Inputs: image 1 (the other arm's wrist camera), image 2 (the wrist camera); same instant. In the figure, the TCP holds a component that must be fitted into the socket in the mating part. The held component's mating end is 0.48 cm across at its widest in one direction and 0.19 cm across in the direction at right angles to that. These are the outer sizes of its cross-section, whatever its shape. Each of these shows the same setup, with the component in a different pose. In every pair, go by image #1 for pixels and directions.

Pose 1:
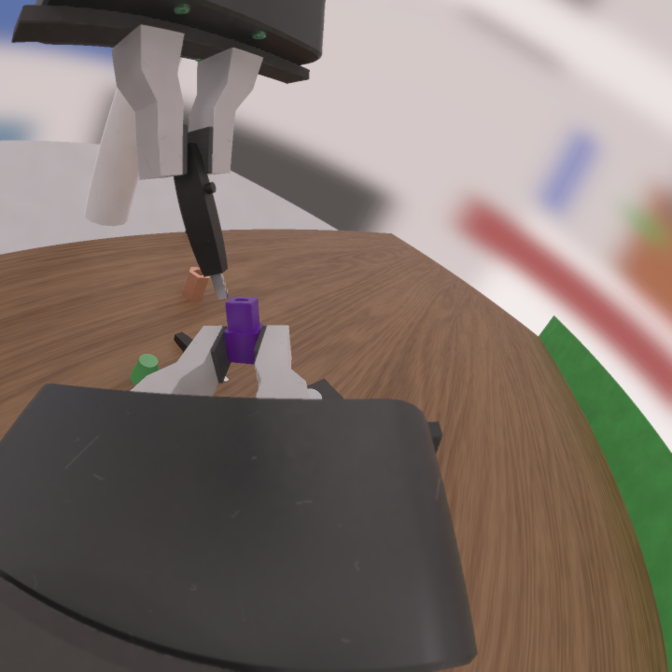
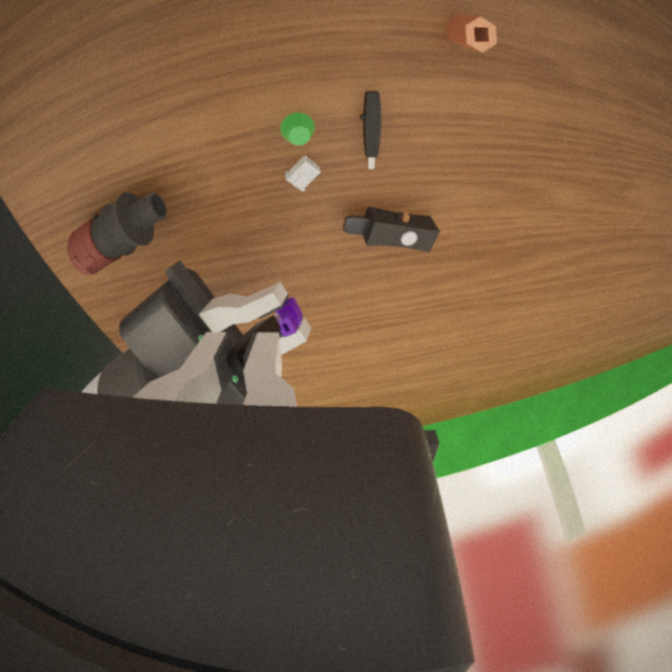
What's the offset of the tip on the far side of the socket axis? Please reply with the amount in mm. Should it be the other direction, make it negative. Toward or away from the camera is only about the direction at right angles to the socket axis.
+3

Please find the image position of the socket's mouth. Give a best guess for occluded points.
(241, 299)

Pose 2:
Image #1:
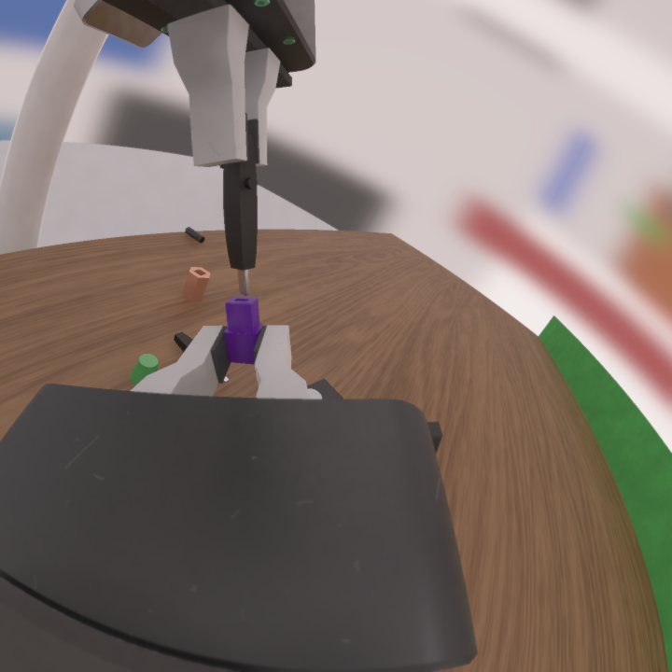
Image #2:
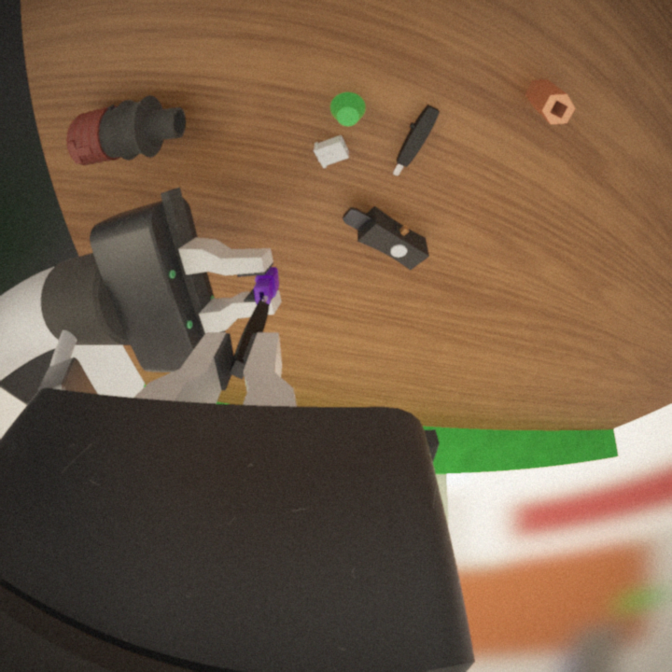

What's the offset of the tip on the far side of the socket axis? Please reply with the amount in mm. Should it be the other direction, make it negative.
+2

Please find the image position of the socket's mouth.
(241, 299)

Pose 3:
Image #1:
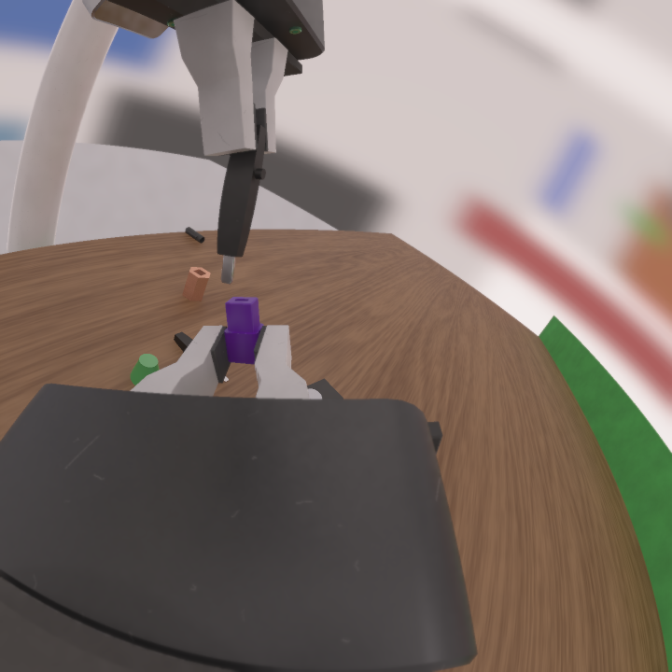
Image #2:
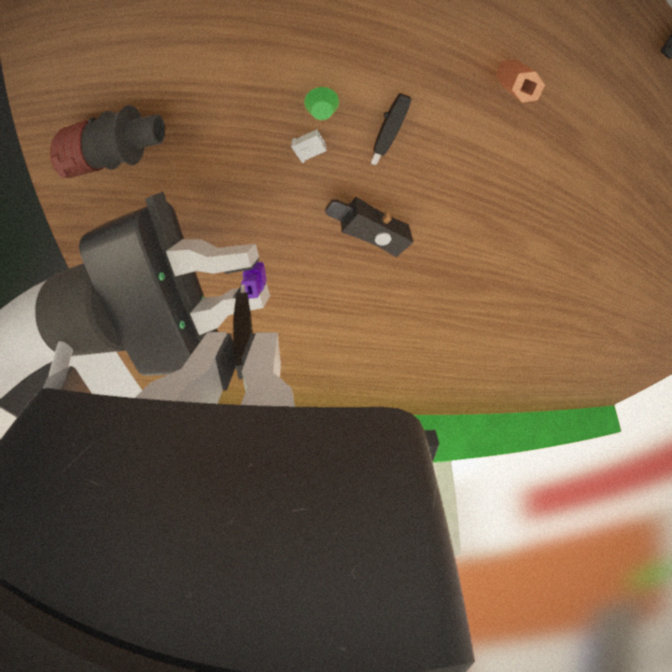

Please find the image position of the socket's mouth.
(241, 299)

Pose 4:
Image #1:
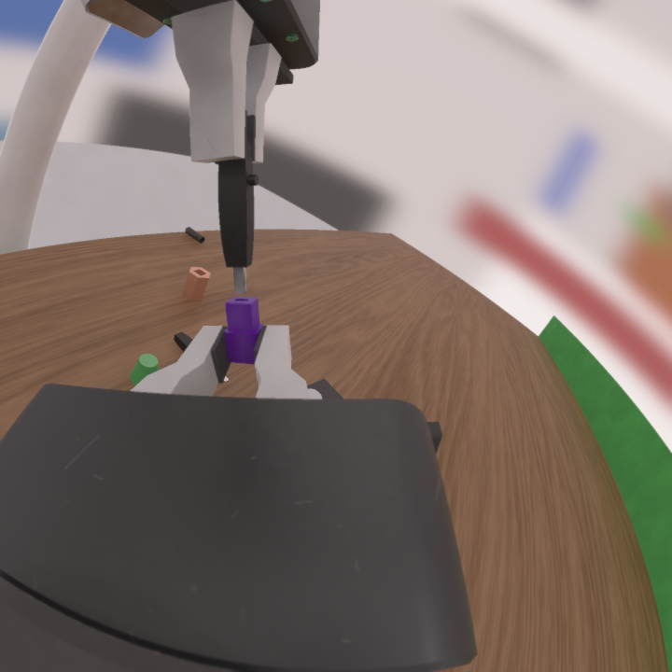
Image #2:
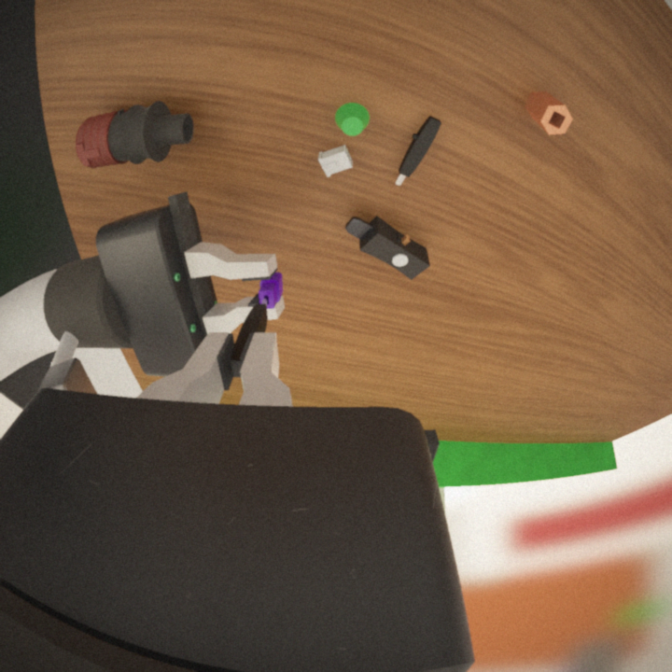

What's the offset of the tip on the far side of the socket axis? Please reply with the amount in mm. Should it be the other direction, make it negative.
0

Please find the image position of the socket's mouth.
(241, 299)

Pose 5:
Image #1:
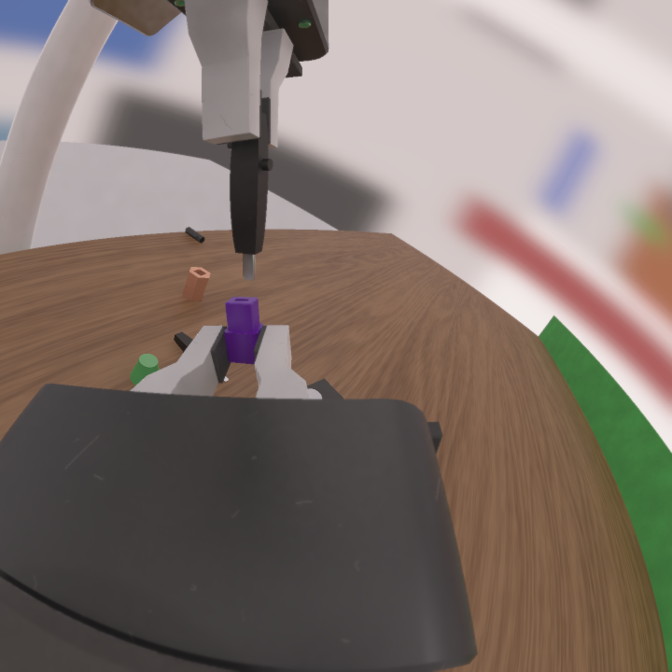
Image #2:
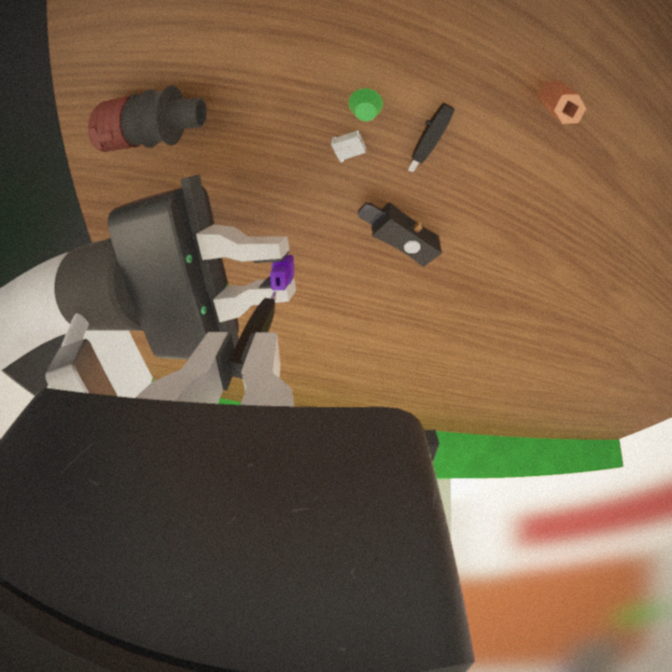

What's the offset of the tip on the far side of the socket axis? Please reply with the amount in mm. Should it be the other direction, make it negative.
-2

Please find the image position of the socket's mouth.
(241, 299)
